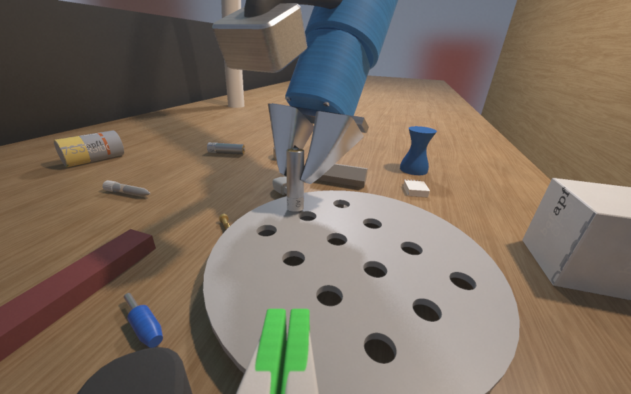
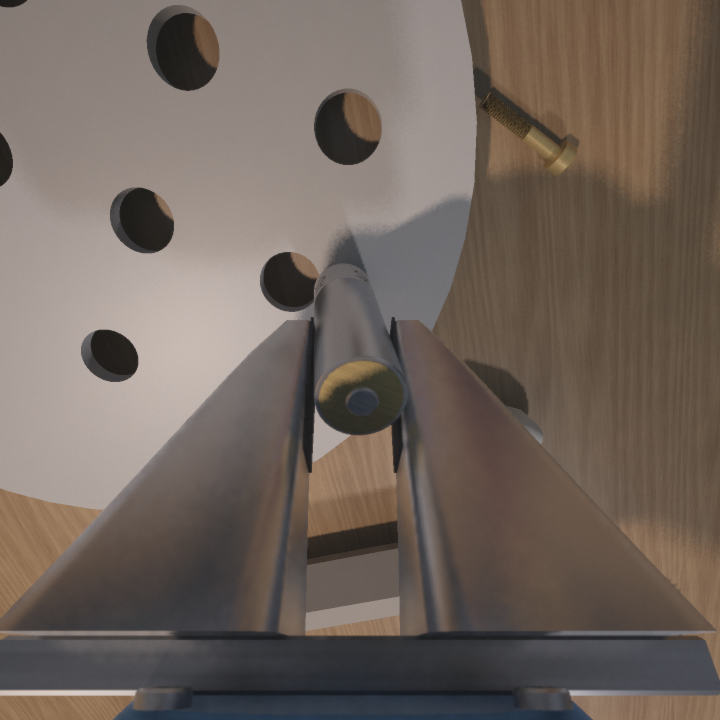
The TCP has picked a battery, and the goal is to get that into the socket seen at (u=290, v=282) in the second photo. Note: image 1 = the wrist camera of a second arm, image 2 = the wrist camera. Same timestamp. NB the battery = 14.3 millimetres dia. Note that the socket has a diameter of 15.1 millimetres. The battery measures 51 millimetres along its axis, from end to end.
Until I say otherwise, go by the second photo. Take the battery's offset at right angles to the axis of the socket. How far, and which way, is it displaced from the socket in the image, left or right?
13.3 mm right
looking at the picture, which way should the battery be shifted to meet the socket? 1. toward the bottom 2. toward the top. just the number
2
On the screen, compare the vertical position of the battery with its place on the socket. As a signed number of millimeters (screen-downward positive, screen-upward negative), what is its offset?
+1.8 mm
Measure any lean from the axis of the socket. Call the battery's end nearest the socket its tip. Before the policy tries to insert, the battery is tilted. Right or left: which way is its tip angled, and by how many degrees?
Left, 4 degrees
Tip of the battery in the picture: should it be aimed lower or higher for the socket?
lower
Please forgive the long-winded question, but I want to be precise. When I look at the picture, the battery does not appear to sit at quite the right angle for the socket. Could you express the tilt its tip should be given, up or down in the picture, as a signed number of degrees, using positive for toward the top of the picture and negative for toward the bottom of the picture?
-6°
